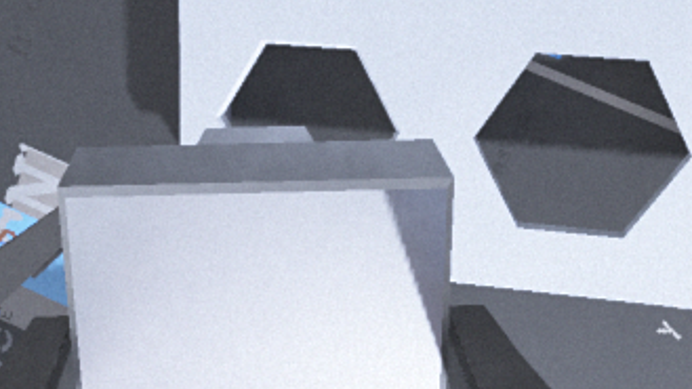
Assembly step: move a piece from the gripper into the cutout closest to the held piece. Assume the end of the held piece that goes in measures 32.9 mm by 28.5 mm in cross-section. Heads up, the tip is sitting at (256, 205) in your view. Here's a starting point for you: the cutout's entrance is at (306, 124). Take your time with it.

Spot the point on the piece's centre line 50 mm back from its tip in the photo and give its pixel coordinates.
(260, 335)
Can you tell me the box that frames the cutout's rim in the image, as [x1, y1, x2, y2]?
[224, 44, 391, 201]
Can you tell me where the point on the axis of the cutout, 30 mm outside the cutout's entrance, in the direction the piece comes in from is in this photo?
(273, 166)
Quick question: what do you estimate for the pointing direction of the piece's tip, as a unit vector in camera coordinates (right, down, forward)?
[-0.02, -0.35, 0.94]
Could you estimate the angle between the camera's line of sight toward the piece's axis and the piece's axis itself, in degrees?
20 degrees
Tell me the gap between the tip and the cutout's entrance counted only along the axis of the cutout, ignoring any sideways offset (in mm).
46.6 mm
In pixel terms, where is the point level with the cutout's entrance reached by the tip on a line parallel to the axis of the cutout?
(311, 133)
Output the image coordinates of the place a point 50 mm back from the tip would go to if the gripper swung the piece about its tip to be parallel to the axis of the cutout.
(162, 330)
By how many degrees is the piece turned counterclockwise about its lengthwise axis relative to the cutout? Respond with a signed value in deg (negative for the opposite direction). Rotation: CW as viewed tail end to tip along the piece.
2
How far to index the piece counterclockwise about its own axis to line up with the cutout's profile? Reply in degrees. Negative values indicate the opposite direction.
-2
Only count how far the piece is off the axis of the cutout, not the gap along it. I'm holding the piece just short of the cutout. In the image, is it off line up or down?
down
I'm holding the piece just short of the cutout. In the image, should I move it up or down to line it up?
up
